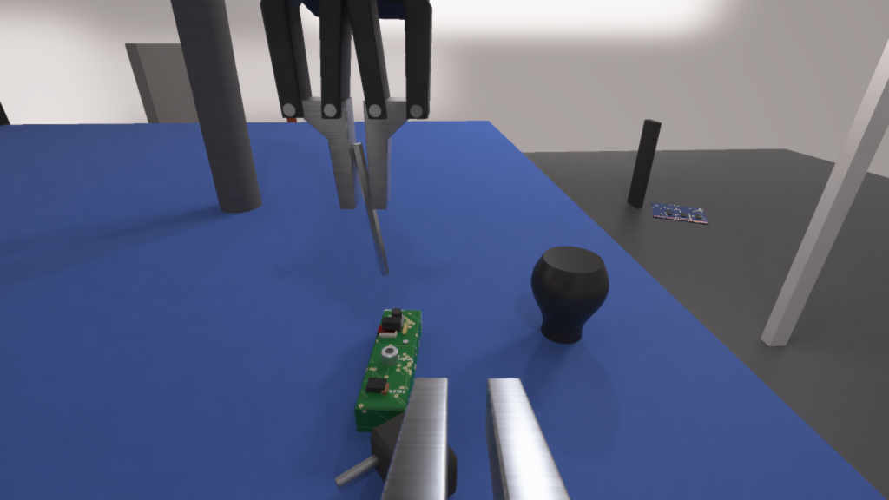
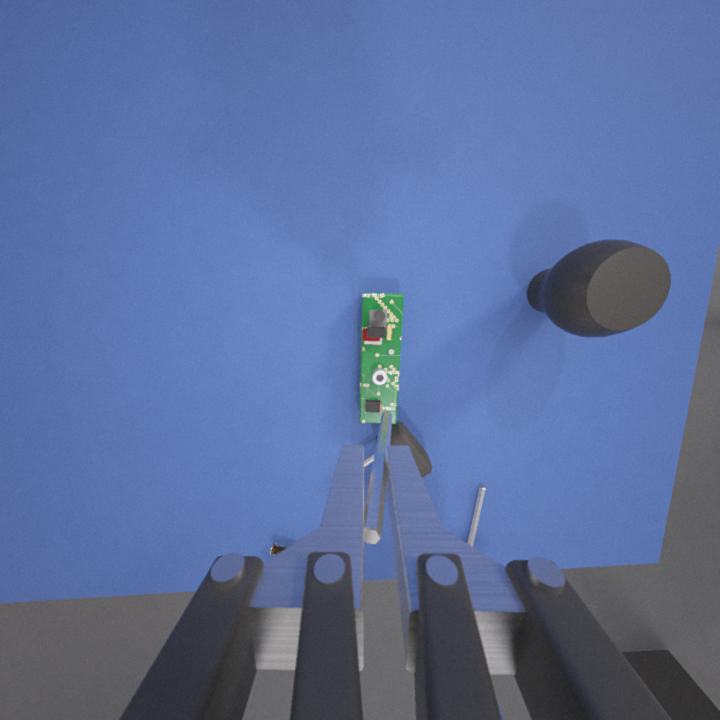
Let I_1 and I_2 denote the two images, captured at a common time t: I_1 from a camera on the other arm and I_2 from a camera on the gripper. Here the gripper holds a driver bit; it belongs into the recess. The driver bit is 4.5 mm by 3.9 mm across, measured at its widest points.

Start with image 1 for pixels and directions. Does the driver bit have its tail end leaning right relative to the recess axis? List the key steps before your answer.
Tip at [384, 274]
50 mm back along its center line: [362, 168]
If it were straight, that would be at [377, 167]
The difference has a component of 15.9 px left
At about 2.47 px/mm, that's 15.9 / 2.47 = 6.4 mm
Its tail end leans asin(6.4 / 50) = 7° that way, so its tip points right
Final answer: No
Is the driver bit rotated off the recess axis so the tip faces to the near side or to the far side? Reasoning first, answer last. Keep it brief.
If it were straight, the driver bit would be seen about 61° from end-on
It's seen about 63° from end-on
Its tail end leans 63 - 61 = 2° to the far side, so its tip points to the near side
Final answer: Near side
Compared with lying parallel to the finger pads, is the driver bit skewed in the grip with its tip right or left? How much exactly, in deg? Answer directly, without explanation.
8° right
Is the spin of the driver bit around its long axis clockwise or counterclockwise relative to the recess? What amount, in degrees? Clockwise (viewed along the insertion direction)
Unclear from this view: probably between 16° clockwise and 15° counterclockwise. I'd look again from closer, or from another side.
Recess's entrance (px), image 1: [389, 350]
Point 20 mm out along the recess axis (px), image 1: [387, 318]
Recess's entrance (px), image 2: [379, 378]
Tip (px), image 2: [387, 414]
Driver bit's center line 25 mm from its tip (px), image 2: [382, 446]
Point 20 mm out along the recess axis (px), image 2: [382, 390]
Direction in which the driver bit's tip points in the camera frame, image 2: [0.15, -0.23, 0.96]
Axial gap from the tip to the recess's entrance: 46.2 mm
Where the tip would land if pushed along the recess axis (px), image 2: [380, 380]
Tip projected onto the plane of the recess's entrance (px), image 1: [390, 352]
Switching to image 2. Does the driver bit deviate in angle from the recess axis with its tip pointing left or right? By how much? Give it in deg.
7° right
